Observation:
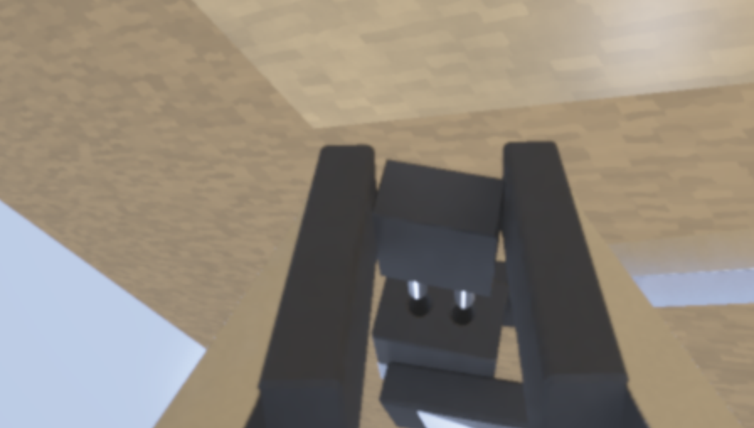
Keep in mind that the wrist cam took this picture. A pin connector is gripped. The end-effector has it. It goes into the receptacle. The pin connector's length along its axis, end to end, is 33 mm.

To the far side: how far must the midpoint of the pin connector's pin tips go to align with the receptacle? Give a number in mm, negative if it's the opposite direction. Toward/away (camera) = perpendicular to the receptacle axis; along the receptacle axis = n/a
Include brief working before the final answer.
Tip at (441, 293), receptacle at (440, 308)
Gap along the axis ≈ 11.9 mm
Pushed straight in, it lands at (441, 319)
Its miss has a component of 11.2 px to the near side
Scale that way ≈ 5.45 px/mm
Offset = 11.2 / 5.45 = 2.1 mm
Answer: 2.1
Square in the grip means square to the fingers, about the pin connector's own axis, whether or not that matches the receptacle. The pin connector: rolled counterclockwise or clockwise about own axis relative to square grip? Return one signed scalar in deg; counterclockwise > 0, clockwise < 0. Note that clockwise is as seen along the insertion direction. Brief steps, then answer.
Across its tip, its midline runs from (409, 287) to (473, 299)
Square in the fingers, that would run from (408, 294) to (473, 292)
So it's rolled about 13° clockwise
Answer: -13
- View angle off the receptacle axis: 21°
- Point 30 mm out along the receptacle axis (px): (439, 232)
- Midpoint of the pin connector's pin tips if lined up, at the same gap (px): (440, 281)
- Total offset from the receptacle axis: 2.1 mm
